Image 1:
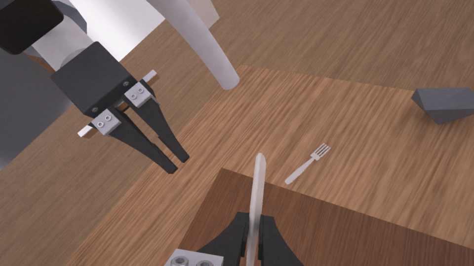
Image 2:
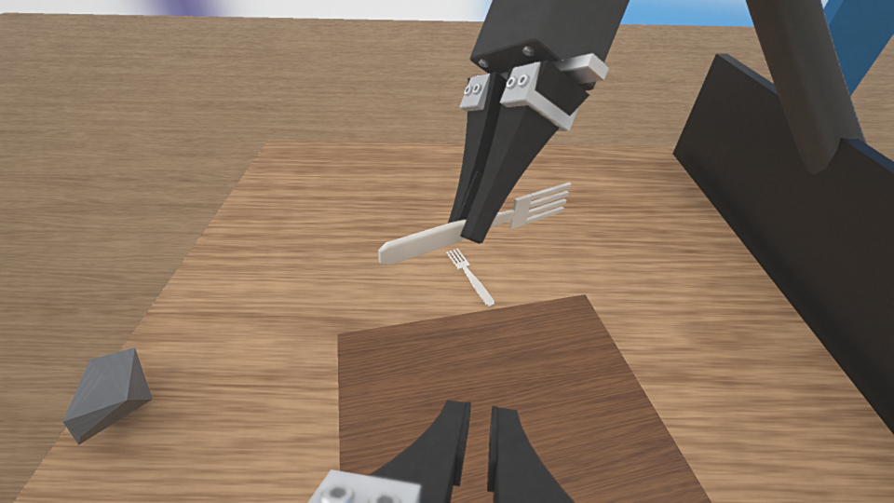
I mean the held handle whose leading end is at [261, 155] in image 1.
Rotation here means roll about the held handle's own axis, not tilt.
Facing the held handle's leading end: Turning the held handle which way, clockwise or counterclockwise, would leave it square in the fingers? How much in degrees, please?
24° counterclockwise

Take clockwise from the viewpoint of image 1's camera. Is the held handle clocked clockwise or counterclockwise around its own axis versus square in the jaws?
counterclockwise

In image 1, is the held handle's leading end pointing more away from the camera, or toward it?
away
